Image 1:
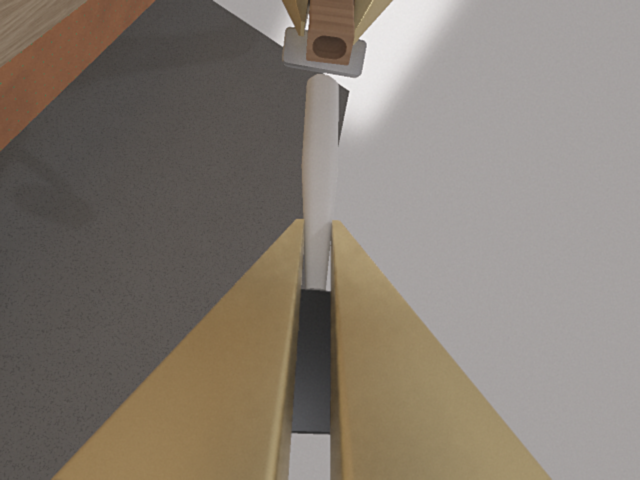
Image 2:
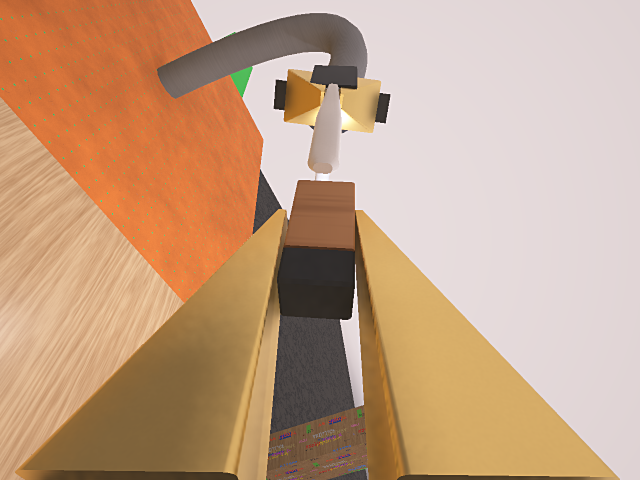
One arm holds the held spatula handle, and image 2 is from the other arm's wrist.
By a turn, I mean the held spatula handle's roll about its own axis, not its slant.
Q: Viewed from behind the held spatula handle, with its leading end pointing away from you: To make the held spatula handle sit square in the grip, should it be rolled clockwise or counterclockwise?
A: Counterclockwise
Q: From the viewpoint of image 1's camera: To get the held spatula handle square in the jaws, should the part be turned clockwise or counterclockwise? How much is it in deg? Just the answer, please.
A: Counterclockwise, 5°
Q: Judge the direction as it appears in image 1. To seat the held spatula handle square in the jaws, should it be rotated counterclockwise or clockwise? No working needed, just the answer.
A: Counterclockwise
